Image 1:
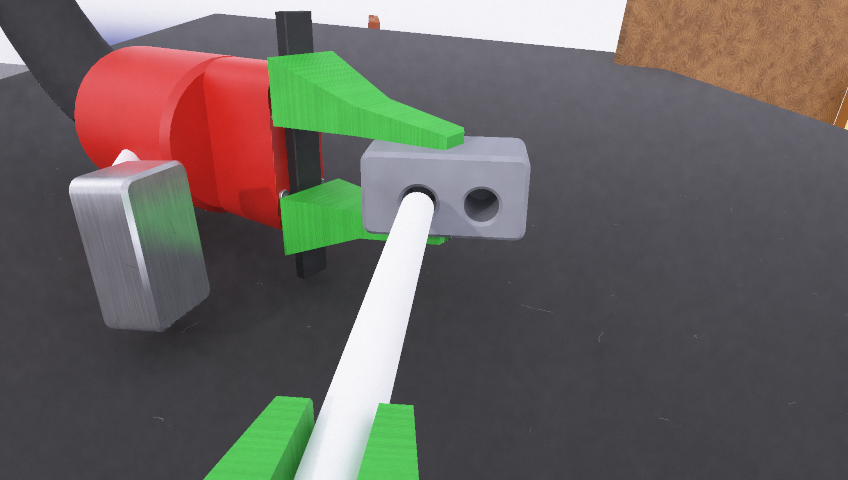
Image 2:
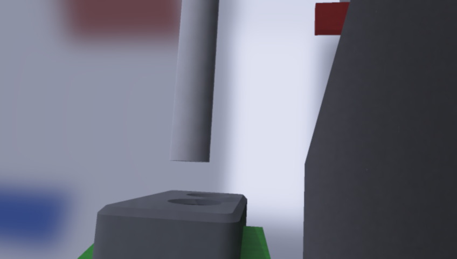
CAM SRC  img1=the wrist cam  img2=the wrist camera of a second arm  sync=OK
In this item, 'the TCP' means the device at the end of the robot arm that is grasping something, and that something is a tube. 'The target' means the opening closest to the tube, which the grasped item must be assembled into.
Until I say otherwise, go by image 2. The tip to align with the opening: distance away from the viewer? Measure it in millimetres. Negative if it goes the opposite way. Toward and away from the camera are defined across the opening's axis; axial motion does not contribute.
-1.3
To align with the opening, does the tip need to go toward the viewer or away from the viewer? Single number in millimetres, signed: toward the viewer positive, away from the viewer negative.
+1.3
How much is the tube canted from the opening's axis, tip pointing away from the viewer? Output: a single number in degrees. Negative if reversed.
0
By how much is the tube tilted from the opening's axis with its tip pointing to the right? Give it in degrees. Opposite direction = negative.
0
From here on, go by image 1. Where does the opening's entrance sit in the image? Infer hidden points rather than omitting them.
(418, 204)
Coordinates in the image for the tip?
(417, 207)
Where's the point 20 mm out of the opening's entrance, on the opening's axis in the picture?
(411, 225)
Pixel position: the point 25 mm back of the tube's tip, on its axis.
(408, 237)
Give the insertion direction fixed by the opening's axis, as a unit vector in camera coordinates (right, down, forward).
[0.08, -0.38, 0.92]
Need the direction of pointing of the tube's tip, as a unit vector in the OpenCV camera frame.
[0.08, -0.38, 0.92]
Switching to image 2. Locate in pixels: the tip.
(189, 161)
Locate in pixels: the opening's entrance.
(195, 201)
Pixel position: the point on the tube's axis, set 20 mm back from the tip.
(194, 90)
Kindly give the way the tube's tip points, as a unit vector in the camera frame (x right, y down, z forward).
[-0.05, 0.99, -0.15]
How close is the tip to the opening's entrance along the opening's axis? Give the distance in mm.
10.6 mm
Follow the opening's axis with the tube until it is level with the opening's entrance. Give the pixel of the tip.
(186, 200)
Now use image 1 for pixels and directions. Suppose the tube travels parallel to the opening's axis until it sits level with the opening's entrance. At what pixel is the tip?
(420, 197)
